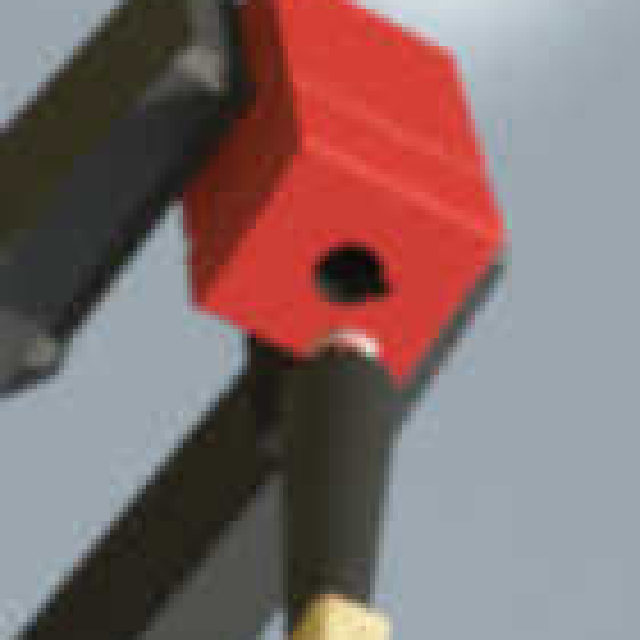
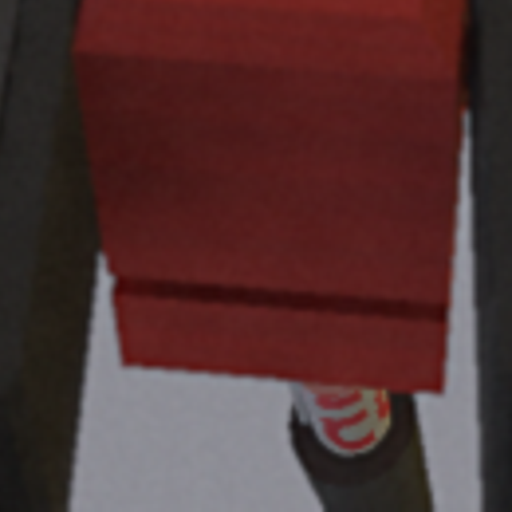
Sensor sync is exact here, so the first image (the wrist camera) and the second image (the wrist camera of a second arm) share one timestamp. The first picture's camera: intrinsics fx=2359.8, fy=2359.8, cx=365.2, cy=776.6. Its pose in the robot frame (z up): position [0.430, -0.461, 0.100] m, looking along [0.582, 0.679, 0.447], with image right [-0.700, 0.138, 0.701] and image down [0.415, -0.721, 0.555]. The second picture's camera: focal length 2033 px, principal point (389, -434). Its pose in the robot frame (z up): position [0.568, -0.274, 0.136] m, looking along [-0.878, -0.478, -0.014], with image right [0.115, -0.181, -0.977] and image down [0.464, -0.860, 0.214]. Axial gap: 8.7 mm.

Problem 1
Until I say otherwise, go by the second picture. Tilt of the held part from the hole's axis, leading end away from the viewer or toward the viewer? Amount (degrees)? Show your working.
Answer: Leading end at (334, 362)
10 mm back along its center line: (368, 465)
If it were straight, that would be at (337, 464)
The difference has a component of 4.2 px toward the viewer
At about 18.93 px/mm, that's 4.2 / 18.93 = 0.2 mm
Its back end leans asin(0.2 / 10) = 1° that way, so its leading end points away from the viewer
Final answer: Away, 1 degree
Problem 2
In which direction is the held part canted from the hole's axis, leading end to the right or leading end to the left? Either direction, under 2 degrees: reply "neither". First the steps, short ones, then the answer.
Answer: Leading end at (334, 362)
10 mm back along its center line: (368, 465)
If it were straight, that would be at (337, 464)
The difference has a component of 31.1 px to the right
At about 19.44 px/mm, that's 31.1 / 19.44 = 1.6 mm
Its back end leans asin(1.6 / 10) = 9° that way, so its leading end points to the left
Final answer: Left
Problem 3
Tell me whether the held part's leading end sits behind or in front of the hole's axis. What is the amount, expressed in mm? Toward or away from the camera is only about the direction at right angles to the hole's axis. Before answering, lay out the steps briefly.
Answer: The second picture: leading end at (334, 362), hole at (301, 253)
The first picture: leading end at (342, 354), hole at (348, 275)
Let g be the gap along the axis, d the offset away from the second picture's camera, and s the offset to the right in the second picture
s ≈ 1.3 mm
In the second picture it looks 5.1 mm out along the axis: 0.53 g - 0.85 d + 0.01 s = 5.1
In the first picture it looks -1.2 mm across the axis (right is positive): 0.77 d - 0.64 s = -1.2
Solving: g = 8.8 mm, d = -0.5 mm
Final answer: In front, 0.5 mm
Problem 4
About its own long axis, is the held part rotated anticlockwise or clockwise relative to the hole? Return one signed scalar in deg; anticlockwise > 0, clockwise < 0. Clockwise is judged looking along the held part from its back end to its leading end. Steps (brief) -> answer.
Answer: Across its leading end, its midline runs from (289, 359) to (379, 365)
Matched to the hole, that would run from (289, 362) to (379, 362)
So it's rolled about 4° anticlockwise
Final answer: 4
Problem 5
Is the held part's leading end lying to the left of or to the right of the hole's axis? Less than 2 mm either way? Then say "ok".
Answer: ok
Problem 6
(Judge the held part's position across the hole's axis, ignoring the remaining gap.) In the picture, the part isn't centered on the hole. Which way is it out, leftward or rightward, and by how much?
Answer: Rightward, 1.3 mm
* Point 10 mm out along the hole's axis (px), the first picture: (368, 373)
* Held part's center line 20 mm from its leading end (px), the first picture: (330, 557)
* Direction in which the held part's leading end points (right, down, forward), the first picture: [0.02, -0.64, 0.77]
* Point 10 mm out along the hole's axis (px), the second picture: (306, 368)
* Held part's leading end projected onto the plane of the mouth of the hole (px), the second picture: (331, 261)
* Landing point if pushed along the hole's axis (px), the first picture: (326, 269)
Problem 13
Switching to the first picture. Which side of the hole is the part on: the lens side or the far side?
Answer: the lens side
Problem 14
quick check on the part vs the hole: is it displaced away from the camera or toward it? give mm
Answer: toward the camera, 0.7 mm
